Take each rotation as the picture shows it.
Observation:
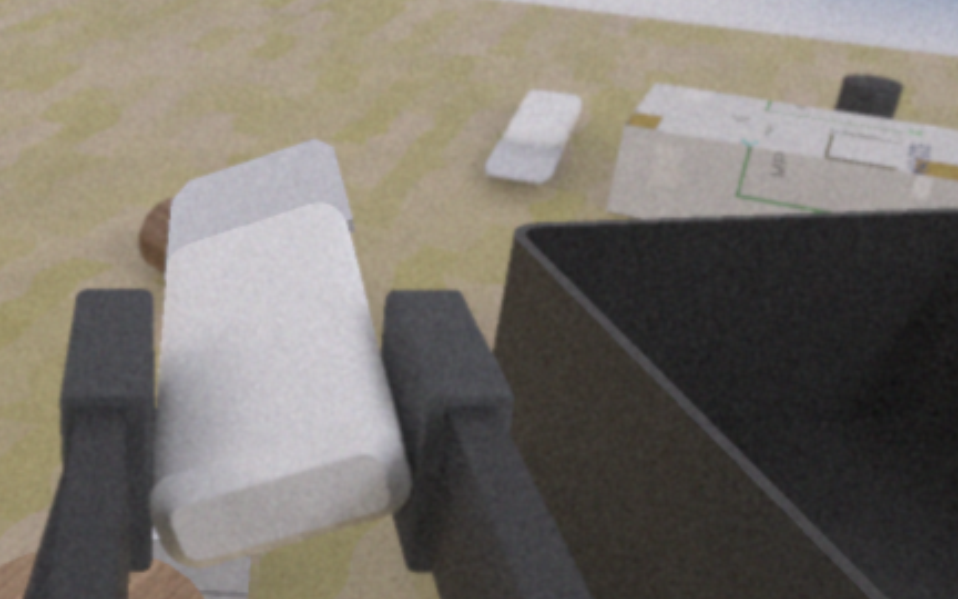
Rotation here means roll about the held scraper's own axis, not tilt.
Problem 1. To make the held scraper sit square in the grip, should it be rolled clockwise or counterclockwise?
Clockwise
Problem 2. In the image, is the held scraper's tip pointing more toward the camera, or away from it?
Away
